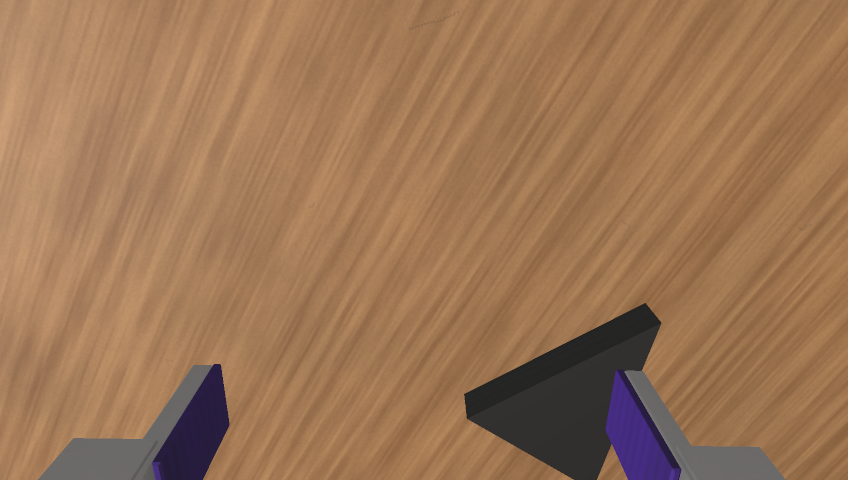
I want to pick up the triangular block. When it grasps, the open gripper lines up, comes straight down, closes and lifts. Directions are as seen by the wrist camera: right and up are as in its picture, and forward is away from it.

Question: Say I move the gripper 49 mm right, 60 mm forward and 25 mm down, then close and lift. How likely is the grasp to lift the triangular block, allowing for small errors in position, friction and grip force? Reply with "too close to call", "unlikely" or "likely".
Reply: likely

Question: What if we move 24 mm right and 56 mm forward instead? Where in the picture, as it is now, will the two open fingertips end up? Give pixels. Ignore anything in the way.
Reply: (362, 345) and (623, 348)

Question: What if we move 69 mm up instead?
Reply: (226, 83) and (609, 89)

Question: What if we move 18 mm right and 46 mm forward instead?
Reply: (338, 351) and (614, 354)

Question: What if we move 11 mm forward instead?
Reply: (243, 381) and (593, 385)
